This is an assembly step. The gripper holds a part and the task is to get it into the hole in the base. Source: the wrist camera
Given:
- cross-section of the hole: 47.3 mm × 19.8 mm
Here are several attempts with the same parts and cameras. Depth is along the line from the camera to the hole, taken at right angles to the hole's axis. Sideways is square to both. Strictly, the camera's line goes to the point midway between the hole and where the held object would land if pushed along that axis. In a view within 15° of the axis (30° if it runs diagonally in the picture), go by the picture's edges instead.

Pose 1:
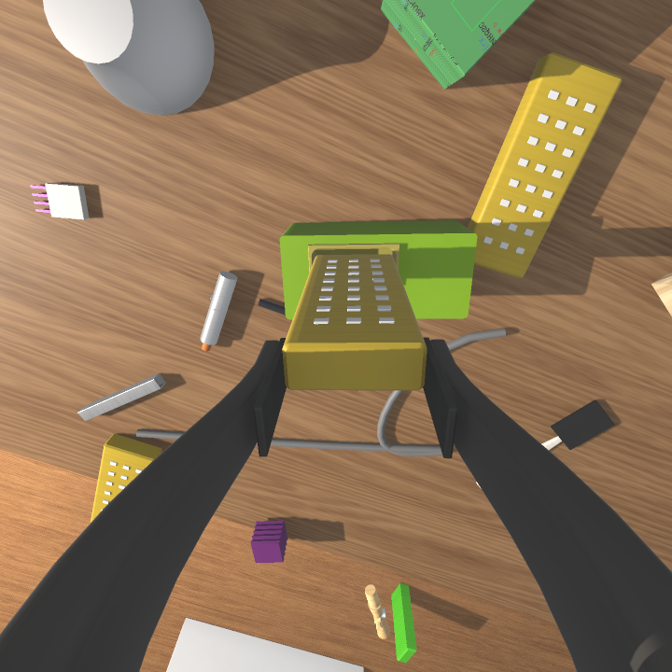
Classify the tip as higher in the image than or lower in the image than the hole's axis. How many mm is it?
0.0 mm

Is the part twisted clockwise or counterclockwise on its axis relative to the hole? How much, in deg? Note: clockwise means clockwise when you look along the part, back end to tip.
0 degrees

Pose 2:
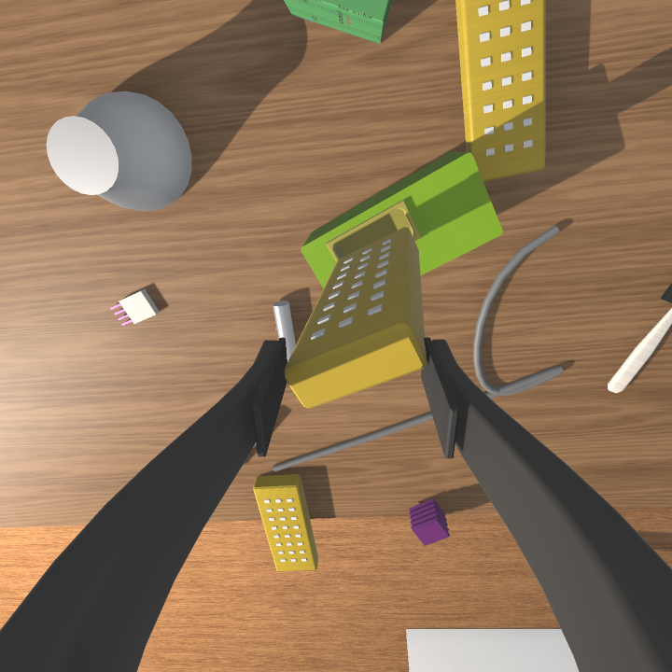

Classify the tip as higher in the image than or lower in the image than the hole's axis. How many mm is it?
3.6 mm lower

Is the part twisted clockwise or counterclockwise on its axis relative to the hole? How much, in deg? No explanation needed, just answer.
1 degree clockwise

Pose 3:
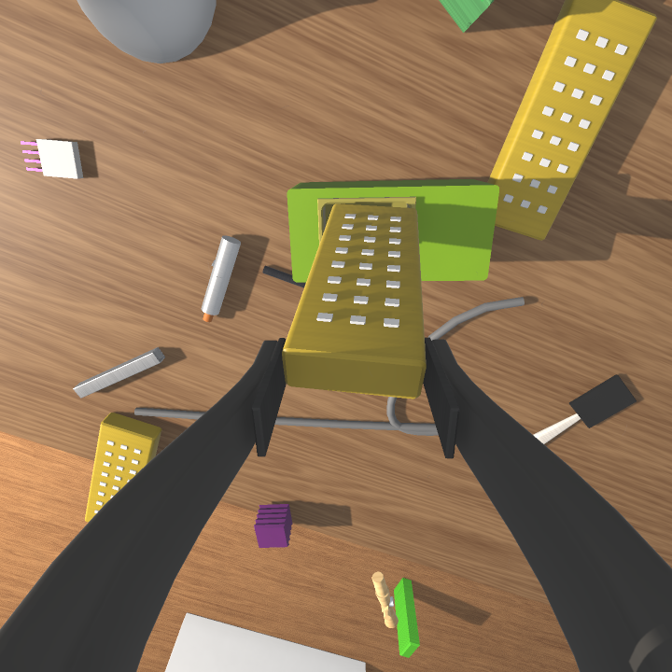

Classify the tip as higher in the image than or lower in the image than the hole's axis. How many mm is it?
1.7 mm higher

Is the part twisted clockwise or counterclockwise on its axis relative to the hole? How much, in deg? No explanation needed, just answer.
3 degrees clockwise

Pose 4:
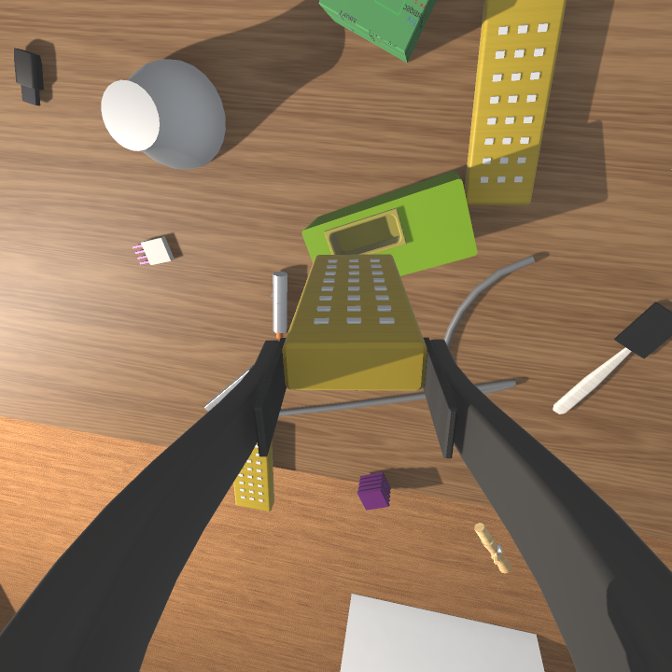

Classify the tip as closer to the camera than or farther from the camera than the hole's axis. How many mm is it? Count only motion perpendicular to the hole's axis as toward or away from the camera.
2.3 mm farther

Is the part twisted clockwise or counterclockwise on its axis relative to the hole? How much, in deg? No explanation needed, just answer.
18 degrees clockwise

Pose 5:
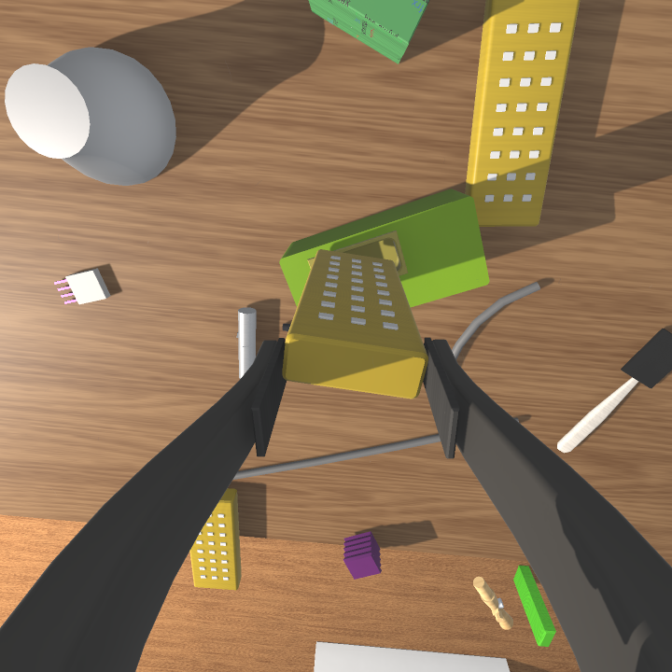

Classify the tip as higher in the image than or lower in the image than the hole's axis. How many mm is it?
0.9 mm lower

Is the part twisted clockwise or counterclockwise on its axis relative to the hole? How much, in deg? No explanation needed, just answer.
27 degrees clockwise

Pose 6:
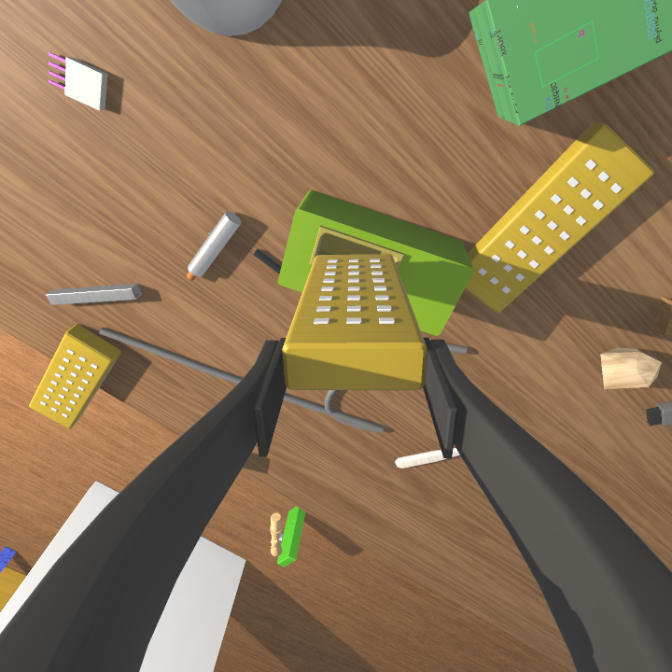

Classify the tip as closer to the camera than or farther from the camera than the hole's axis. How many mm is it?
1.3 mm closer

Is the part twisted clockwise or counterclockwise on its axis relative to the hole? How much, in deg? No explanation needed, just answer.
19 degrees counterclockwise

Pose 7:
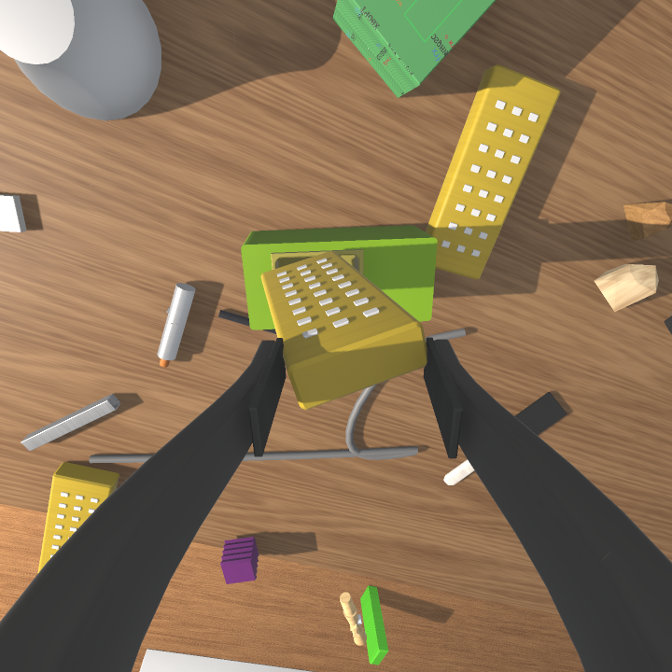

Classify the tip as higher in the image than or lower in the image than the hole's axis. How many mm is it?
0.2 mm higher

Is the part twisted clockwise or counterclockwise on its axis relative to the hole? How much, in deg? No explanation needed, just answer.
14 degrees counterclockwise
